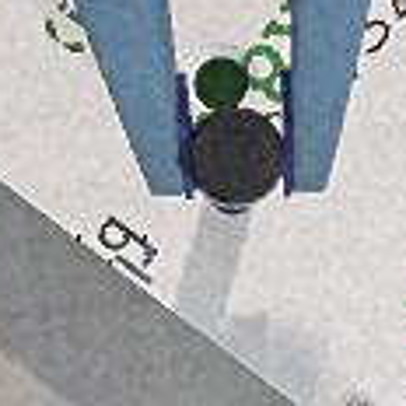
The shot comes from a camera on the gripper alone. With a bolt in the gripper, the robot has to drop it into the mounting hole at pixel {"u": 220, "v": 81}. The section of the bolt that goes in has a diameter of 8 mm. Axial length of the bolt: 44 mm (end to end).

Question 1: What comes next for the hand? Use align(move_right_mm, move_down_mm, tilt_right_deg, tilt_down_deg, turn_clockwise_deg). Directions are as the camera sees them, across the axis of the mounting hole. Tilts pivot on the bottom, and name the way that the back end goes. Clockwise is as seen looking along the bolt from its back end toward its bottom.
align(-1.9, -17.2, -3, 0, 0)
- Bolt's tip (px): [232, 190]
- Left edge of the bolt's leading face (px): [208, 190]
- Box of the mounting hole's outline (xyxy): [192, 53, 248, 109]
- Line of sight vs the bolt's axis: 6°
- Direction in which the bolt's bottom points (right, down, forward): [-0.03, -0.02, 1.00]
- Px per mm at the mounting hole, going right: 6.3
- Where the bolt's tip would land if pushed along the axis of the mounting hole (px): [232, 190]
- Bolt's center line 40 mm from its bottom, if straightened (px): [221, 159]
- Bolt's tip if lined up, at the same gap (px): [220, 81]
